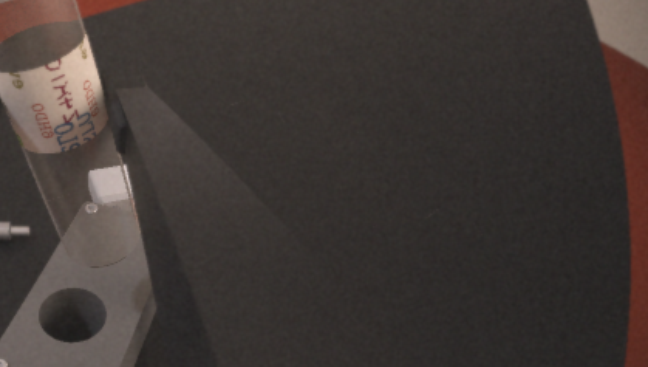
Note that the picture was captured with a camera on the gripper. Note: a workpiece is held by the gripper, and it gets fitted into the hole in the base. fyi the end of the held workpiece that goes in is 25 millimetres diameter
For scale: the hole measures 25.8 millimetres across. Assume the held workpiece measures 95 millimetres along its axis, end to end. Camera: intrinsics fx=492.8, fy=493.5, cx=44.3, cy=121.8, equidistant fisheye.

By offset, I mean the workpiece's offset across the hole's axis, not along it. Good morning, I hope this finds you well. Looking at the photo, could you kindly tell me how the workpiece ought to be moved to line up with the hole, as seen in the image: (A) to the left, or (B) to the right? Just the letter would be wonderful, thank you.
A
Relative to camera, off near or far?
Far
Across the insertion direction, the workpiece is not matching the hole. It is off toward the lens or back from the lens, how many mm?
Back from the lens, 2 mm.
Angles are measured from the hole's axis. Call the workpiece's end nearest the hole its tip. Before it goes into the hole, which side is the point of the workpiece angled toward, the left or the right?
It's angled toward the right.
